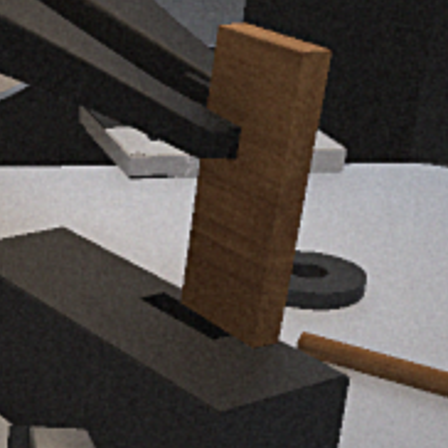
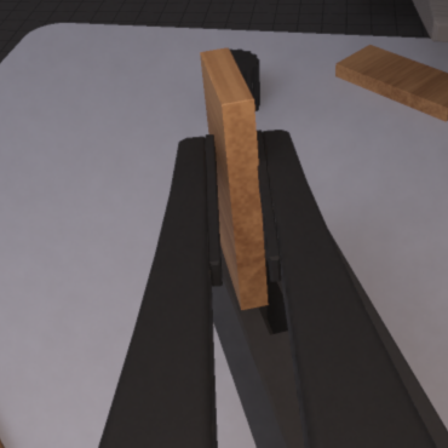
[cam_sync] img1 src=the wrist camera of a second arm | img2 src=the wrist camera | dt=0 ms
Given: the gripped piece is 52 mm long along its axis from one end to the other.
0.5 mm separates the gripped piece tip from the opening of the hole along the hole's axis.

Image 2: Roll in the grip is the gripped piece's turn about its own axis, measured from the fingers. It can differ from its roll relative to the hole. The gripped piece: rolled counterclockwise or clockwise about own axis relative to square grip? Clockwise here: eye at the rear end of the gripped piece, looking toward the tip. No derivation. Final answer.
Counterclockwise

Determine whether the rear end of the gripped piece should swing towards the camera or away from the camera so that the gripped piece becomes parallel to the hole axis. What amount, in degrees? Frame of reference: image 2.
1 degree towards
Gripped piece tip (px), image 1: (227, 322)
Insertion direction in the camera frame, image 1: [-0.02, 0.88, 0.48]
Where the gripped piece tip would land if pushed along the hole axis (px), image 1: (227, 325)
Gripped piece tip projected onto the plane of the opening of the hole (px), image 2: (243, 275)

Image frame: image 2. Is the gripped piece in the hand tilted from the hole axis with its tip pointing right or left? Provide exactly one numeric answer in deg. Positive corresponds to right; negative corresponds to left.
2

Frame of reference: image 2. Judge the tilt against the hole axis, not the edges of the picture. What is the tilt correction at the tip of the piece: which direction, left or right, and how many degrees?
Left, 2°
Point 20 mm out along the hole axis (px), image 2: (266, 226)
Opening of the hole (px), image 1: (187, 315)

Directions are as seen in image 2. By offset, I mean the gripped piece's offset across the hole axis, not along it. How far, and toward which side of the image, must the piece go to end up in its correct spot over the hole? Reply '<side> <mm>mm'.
right 5.4mm
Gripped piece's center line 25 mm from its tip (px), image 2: (235, 186)
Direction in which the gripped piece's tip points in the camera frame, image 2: [0.10, 0.82, 0.57]
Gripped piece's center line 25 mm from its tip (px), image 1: (248, 193)

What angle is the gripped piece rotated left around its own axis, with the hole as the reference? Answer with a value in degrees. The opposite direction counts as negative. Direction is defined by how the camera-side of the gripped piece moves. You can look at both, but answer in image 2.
3

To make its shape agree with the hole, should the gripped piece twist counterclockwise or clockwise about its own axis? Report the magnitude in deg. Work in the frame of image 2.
3 degrees counterclockwise
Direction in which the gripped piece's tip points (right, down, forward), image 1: [-0.05, 0.88, 0.48]
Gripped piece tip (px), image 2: (243, 274)
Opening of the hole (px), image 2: (267, 294)

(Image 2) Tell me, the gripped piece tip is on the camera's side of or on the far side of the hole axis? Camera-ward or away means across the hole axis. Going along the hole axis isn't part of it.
Far side

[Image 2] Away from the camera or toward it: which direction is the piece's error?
Away from the camera.

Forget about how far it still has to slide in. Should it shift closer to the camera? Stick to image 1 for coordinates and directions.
No

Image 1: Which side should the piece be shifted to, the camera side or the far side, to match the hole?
The far side, 3.1 mm.
